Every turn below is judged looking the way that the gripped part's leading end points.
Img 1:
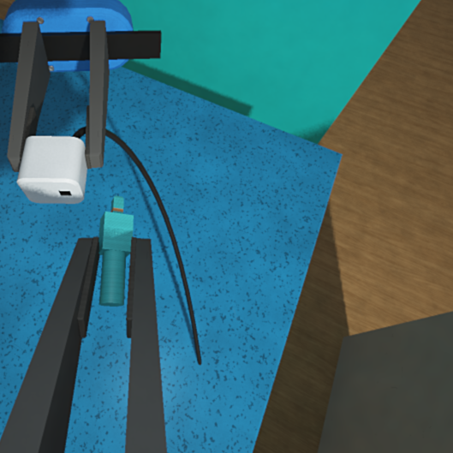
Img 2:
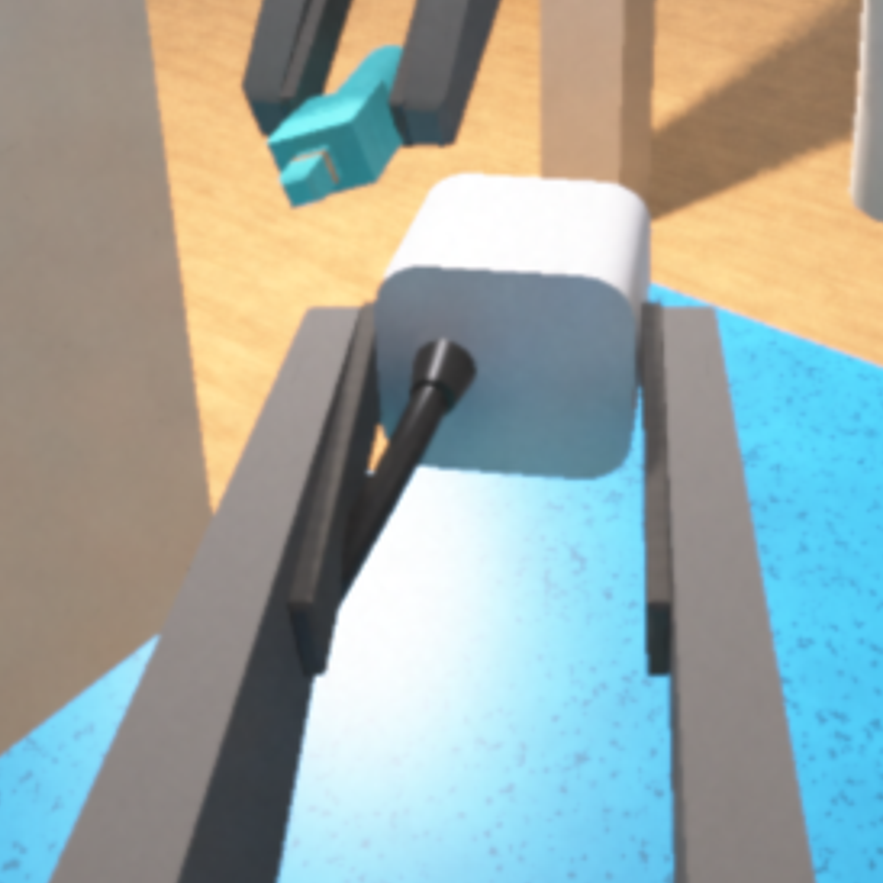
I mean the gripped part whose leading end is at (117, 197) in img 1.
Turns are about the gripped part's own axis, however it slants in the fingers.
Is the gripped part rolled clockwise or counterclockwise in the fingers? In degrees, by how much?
clockwise, 19°
